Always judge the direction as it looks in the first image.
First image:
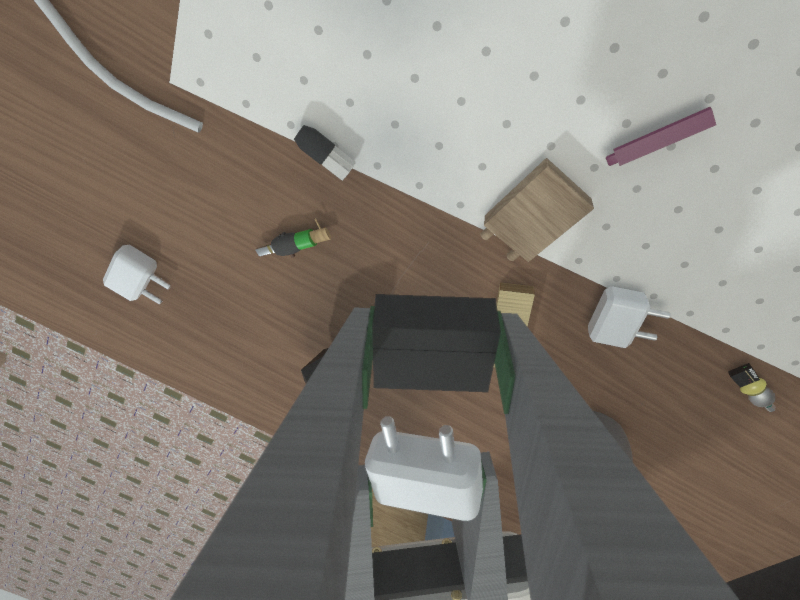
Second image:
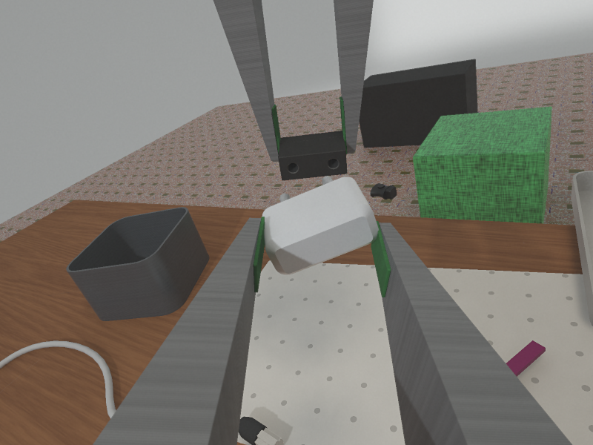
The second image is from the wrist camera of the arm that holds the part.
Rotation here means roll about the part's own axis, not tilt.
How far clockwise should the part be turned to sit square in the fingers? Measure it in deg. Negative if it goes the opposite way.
-23.1
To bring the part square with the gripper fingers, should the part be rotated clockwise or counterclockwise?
counterclockwise
